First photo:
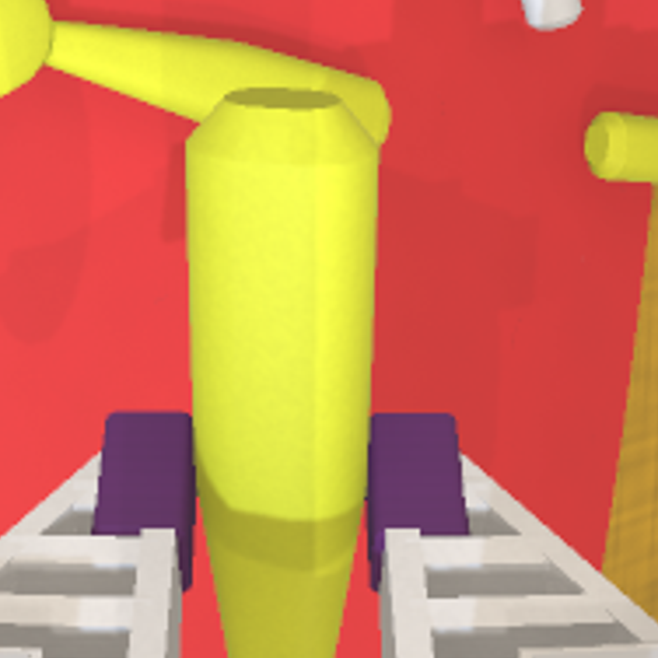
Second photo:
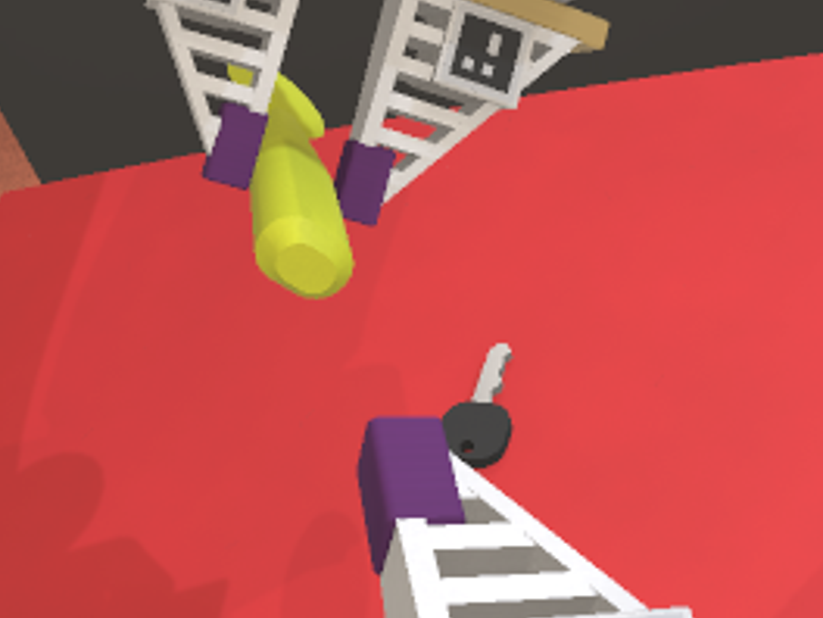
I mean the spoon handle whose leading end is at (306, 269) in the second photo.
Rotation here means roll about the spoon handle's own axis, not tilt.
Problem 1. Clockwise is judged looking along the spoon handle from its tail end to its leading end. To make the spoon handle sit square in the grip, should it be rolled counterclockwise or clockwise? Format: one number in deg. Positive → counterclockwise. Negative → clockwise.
-16.4
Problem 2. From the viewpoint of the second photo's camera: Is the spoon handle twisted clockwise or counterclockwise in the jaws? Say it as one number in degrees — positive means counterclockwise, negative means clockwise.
-16.4
